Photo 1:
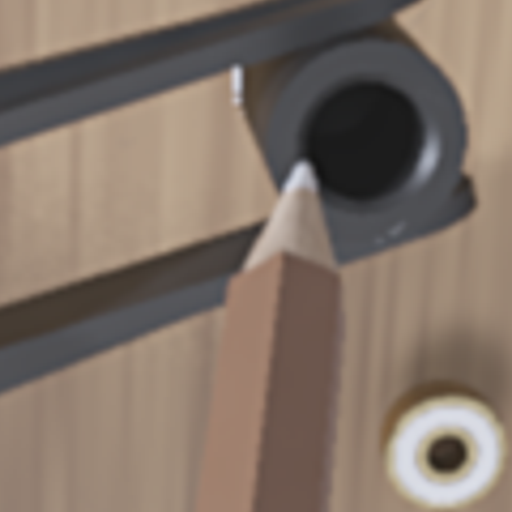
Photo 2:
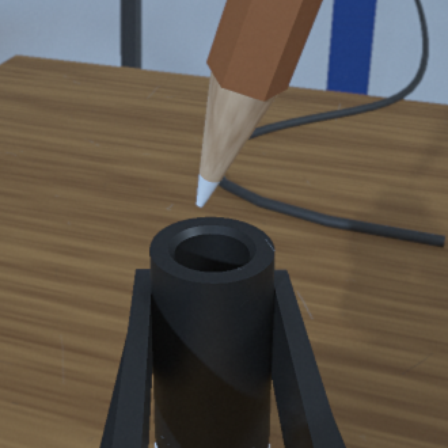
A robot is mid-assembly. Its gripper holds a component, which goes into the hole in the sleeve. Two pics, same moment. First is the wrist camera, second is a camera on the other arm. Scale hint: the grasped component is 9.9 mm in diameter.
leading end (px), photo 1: (303, 170)
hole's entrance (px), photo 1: (367, 143)
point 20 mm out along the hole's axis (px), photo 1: (399, 193)
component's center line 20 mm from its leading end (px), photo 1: (288, 302)
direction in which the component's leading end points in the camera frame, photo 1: [0.17, -0.67, 0.72]
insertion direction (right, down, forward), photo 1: [0.04, -0.41, 0.91]
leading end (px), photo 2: (200, 204)
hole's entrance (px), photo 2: (211, 247)
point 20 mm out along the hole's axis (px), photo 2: (211, 114)
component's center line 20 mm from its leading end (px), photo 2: (246, 77)
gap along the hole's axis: 10.2 mm
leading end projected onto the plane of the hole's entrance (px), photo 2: (200, 273)
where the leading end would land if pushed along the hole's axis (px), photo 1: (291, 145)
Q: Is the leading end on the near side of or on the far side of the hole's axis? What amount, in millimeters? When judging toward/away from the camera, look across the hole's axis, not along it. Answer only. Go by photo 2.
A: 6.4 mm to the near side
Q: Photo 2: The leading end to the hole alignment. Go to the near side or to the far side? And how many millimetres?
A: 6.4 mm to the far side
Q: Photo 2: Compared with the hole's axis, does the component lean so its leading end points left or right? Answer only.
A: left
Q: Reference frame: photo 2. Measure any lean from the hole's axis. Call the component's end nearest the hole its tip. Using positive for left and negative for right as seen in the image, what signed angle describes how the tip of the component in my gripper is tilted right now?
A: 16°
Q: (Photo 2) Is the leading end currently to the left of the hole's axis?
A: yes
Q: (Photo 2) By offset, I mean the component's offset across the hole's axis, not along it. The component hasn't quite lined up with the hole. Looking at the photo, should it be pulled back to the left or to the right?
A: It should be pulled back to the right.
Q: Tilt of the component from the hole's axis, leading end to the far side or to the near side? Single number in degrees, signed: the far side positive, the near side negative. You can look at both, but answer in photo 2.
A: 13
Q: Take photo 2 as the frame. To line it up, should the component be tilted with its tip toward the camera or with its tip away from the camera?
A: Tilt it 13° with its tip toward the camera.
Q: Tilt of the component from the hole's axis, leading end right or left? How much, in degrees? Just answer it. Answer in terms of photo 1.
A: 8° right
